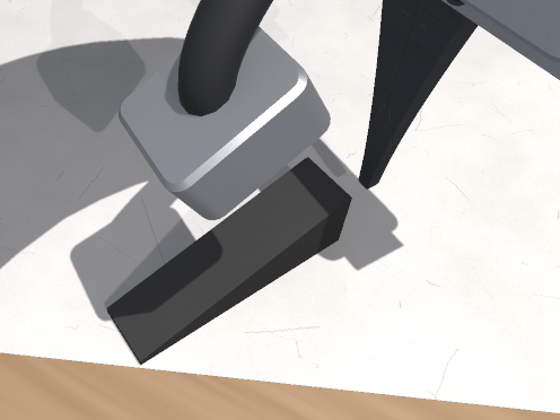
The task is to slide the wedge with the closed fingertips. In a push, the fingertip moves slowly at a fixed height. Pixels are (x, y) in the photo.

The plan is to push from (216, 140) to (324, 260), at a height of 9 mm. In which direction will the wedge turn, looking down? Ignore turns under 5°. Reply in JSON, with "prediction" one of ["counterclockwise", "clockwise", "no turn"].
{"prediction": "clockwise"}
